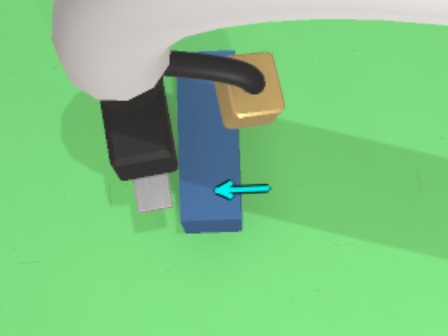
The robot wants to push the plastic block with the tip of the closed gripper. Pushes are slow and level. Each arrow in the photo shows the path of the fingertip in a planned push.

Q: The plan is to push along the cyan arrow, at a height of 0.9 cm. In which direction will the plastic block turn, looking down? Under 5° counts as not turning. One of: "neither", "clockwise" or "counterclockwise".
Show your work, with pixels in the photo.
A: The push goes from (267, 188) to (218, 190).
In the photo, it goes mostly left.
The center of mass is at (209, 143). Projected to the push's height, it's at (210, 148).
The push's line passes below the center of mass.
Pushing left, below the center of mass, turns it clockwise.
Answer: clockwise
